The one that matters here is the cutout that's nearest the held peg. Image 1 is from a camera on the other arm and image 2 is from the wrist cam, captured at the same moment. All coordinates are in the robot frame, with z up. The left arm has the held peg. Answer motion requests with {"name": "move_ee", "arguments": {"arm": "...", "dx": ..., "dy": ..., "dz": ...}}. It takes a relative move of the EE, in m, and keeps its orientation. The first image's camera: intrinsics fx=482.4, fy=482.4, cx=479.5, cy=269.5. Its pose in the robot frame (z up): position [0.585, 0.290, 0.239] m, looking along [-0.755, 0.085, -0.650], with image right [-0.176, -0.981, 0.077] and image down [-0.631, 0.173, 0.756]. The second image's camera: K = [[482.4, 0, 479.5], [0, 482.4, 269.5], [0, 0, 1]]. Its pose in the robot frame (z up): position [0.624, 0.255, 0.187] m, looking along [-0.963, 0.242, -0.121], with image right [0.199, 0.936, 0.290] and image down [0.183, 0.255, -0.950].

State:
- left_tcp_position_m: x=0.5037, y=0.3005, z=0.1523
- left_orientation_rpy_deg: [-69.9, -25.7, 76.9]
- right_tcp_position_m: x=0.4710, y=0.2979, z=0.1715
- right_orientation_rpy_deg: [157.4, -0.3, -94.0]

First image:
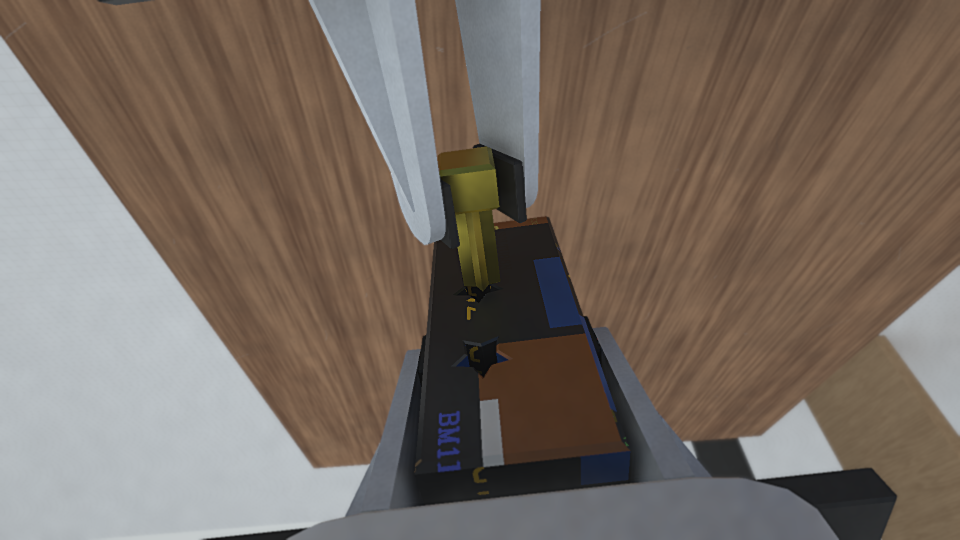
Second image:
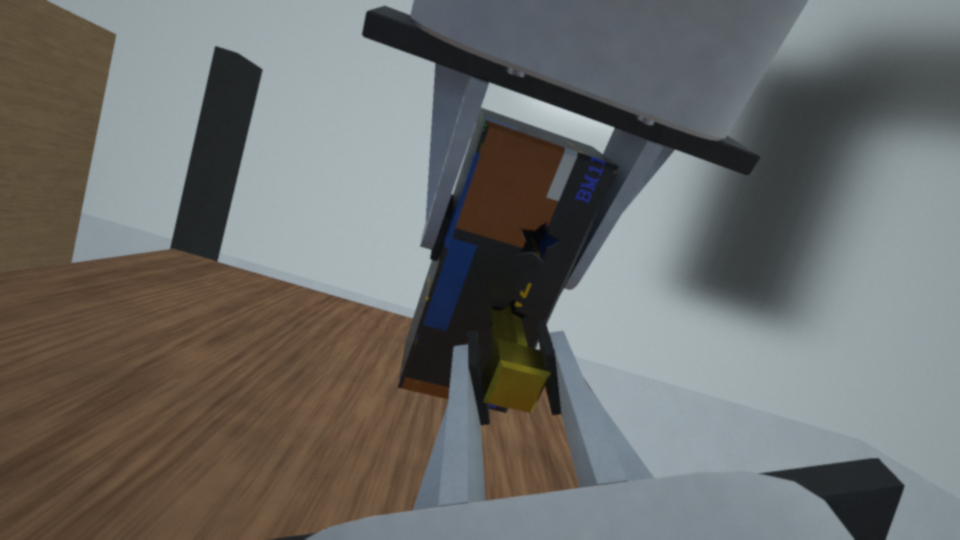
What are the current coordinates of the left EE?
x=0.5037, y=0.3005, z=0.1523
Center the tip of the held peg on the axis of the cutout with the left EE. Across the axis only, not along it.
{"name": "move_ee", "arguments": {"arm": "left", "dx": -0.0002, "dy": 0.0015, "dz": -0.0010}}
